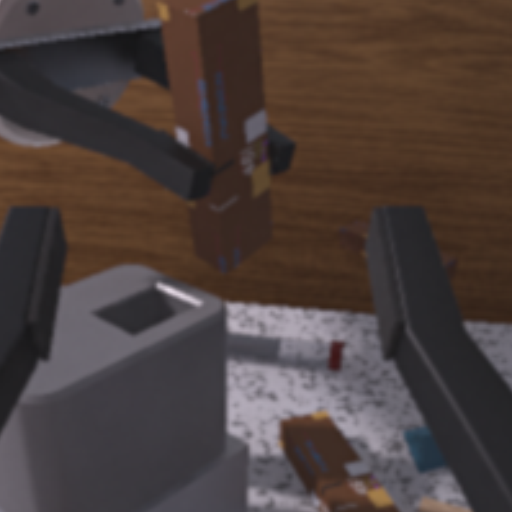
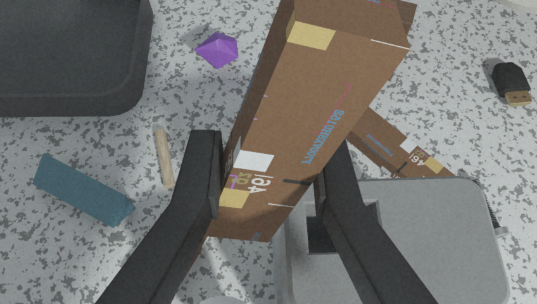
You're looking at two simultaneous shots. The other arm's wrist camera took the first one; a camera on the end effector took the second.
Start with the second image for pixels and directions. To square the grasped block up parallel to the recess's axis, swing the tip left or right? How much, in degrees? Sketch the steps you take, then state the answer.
Tip at x=236, y=220
50 mm back along its center line: x=289, y=122
If it were straight, that would be at x=221, y=149
The difference has a component of 59.1 px right
At about 4.57 px/mm, that's 59.1 / 4.57 = 12.9 mm
Its tail end leans asin(12.9 / 50) = 15° that way, so its tip points left
Final answer: 15 degrees right
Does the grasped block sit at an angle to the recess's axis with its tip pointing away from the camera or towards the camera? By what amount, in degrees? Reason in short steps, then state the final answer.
Tip at x=236, y=220
50 mm back along its center line: x=289, y=122
If it were straight, that would be at x=221, y=149
The difference has a component of 43.8 px away from the camera
At about 4.09 px/mm, that's 43.8 / 4.09 = 10.7 mm
Its tail end leans asin(10.7 / 50) = 12° that way, so its tip points towards the camera
Final answer: 12 degrees towards
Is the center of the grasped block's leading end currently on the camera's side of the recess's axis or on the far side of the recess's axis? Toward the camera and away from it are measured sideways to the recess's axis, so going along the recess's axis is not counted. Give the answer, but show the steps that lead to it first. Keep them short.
The second image: tip at x=236, y=220, recess at x=343, y=226
The first image: tip at x=234, y=247, recess at x=146, y=308
Let g be the gap along the axis, d the offset away from the second image's camera, and s the offset to the right in the second image
s ≈ -34.2 mm
In the second image it looks -15.0 mm out along the axis: 0.32 g + 0.88 d + 0.34 s = -15.0
In the first image it looks 17.0 mm out along the axis: 0.89 g - 0.41 d - 0.22 s = 17.0
Solving: g = 7.6 mm, d = -6.6 mm
Final answer: Camera's side
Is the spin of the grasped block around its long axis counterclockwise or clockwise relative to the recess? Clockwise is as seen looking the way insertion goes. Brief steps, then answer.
Across its tip, its midline runs from x=204, y=216 to x=267, y=223
Matched to the recess, that would run from x=204, y=217 to x=267, y=222
So it's rolled about 2° clockwise
Final answer: Clockwise
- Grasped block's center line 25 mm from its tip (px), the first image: x=227, y=180
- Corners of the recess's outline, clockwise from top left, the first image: x=93, y=312, x=158, y=285, x=199, y=303, x=133, y=334
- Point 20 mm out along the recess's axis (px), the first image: x=144, y=240
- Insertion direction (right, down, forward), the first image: [0.00, 0.92, 0.39]
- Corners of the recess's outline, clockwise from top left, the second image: x=305, y=203, x=376, y=200, x=383, y=249, x=309, y=252
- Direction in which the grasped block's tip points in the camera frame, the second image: [-0.29, 0.56, 0.77]
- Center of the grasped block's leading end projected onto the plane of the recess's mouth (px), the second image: x=238, y=227
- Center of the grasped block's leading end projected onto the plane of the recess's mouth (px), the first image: x=234, y=270
